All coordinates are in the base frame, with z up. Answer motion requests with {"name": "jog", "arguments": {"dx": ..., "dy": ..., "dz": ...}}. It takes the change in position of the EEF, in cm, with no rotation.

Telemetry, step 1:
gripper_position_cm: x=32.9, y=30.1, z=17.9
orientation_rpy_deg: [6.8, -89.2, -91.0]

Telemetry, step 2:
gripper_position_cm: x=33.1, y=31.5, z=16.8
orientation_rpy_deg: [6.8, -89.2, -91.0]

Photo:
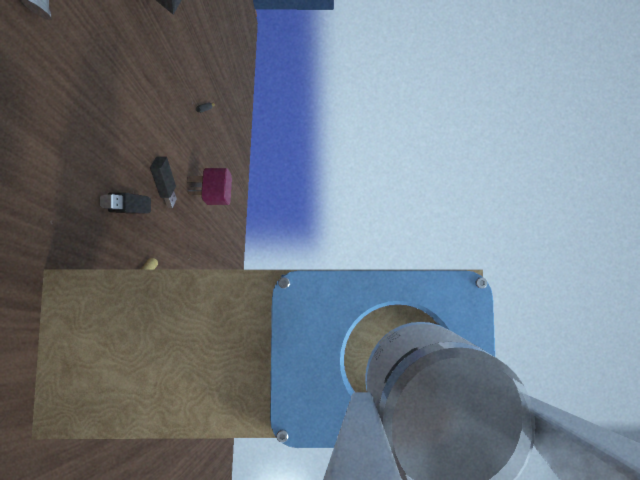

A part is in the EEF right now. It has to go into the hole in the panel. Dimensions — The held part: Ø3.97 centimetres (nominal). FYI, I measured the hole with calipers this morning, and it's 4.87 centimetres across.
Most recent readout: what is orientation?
[6.8, -89.2, -91.0]
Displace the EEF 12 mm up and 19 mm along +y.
{"name": "jog", "arguments": {"dx": 0.0, "dy": 1.9, "dz": 1.2}}
